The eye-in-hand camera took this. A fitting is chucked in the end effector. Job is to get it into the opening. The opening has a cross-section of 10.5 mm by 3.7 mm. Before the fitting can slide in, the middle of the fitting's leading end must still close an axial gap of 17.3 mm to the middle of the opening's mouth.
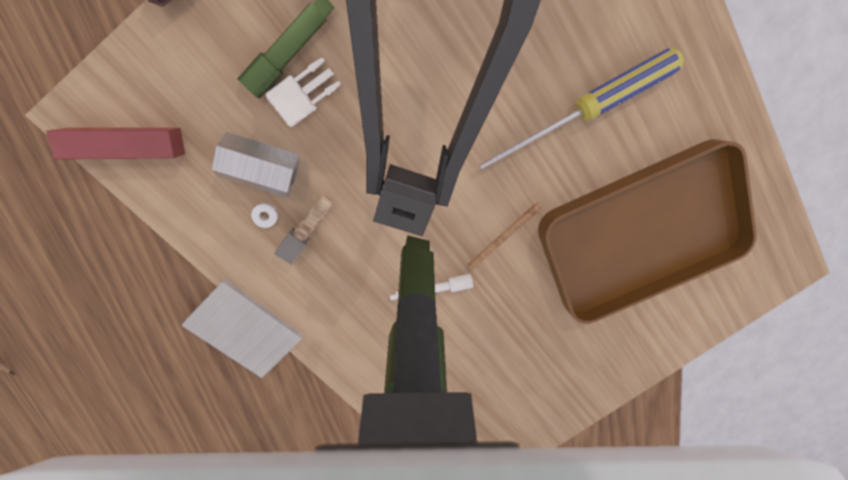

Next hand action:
Swing the fitting's rear end 3 degrees left, pivoting on its tip. Move the fitting 8 mm left and 1 mm to the near side. Then slide it straight in.
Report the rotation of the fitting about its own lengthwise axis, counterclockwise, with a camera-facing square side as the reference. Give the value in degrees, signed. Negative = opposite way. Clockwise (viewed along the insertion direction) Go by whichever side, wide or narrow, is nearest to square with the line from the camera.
-16
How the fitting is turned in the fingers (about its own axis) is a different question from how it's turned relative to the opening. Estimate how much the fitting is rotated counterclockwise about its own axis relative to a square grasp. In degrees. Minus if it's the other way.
-17
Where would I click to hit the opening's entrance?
(403, 214)
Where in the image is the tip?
(417, 240)
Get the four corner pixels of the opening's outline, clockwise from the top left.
(393, 207), (415, 214), (413, 220), (391, 213)
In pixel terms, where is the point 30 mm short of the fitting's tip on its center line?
(416, 288)
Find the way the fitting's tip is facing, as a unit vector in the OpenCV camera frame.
[0.00, -0.57, 0.82]
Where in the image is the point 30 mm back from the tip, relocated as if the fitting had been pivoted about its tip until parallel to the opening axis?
(412, 287)
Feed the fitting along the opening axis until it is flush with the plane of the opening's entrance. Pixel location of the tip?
(419, 219)
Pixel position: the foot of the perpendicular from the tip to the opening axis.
(399, 235)
